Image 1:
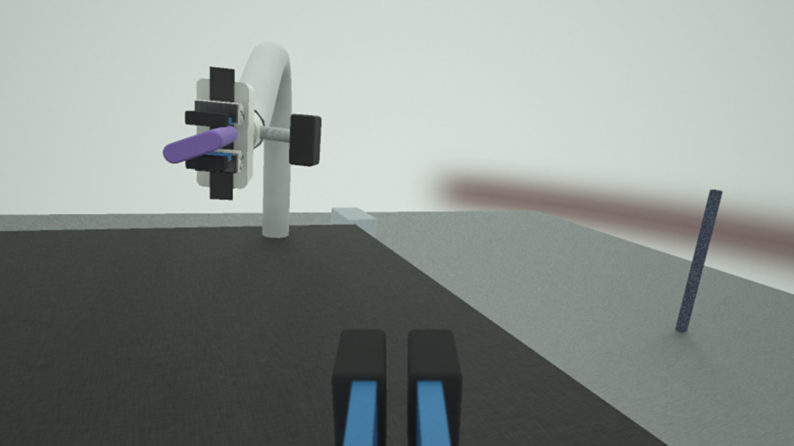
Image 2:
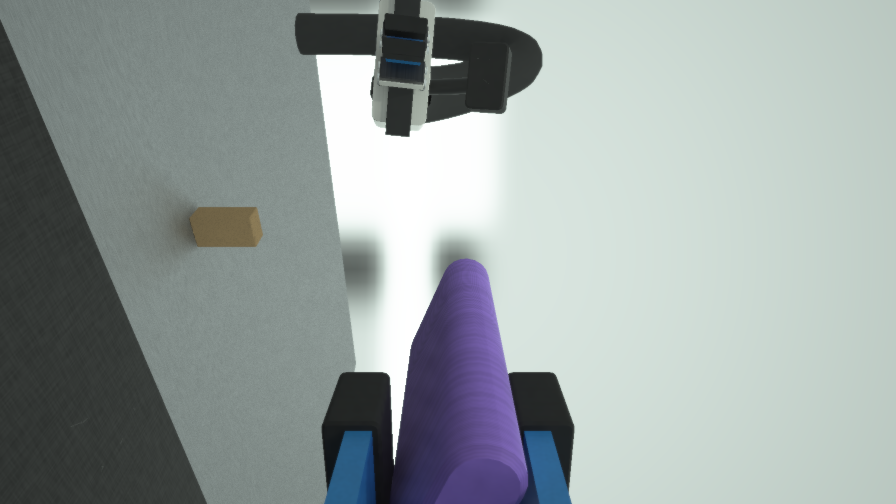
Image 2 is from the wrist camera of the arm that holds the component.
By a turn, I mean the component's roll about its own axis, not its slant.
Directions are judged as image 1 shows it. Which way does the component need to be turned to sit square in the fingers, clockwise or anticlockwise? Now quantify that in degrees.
24 degrees clockwise
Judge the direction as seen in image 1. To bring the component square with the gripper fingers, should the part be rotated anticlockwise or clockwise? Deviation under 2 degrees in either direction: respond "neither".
clockwise
